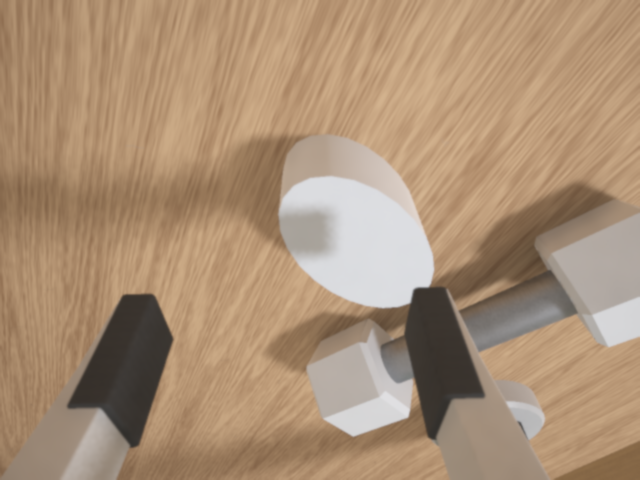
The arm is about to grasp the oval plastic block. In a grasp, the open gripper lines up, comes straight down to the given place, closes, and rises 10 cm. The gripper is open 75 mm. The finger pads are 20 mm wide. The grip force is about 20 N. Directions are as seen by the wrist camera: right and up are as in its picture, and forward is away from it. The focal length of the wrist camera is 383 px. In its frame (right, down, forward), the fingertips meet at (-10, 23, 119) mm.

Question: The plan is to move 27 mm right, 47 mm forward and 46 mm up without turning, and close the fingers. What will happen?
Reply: It's held firmly, and lifts cleanly.

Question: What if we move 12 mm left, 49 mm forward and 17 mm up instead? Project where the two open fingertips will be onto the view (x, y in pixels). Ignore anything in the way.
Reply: (182, 256) and (354, 252)

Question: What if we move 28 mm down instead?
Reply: (165, 409) and (407, 402)

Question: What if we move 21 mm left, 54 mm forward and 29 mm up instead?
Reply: (167, 229) and (334, 225)
